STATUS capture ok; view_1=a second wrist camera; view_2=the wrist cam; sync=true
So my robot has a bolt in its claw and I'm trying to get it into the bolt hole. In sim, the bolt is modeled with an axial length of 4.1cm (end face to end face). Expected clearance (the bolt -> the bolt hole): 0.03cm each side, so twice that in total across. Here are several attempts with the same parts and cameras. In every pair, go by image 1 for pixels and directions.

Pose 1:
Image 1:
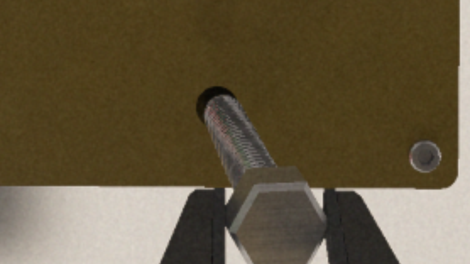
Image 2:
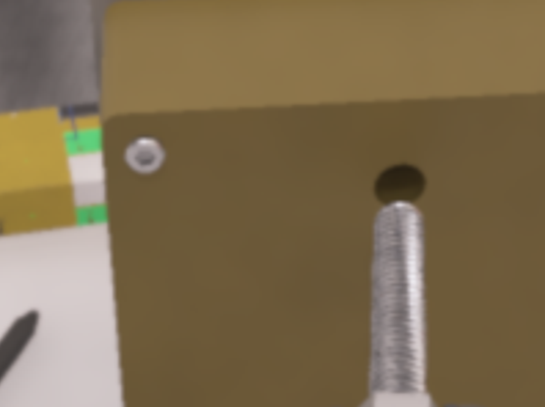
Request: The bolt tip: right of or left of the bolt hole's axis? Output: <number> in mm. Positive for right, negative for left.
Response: 0.9

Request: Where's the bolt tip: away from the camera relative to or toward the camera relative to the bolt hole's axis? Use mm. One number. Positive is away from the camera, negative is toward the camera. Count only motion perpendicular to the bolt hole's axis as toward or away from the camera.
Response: -0.8

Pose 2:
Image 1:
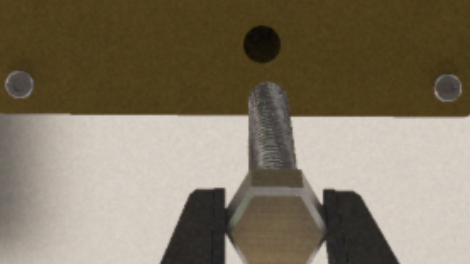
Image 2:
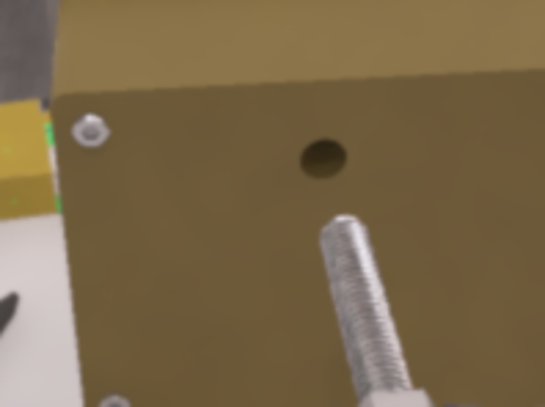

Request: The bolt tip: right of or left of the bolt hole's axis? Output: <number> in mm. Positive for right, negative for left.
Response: 0.0

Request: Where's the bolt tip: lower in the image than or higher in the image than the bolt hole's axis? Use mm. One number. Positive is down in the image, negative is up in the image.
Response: 3.7
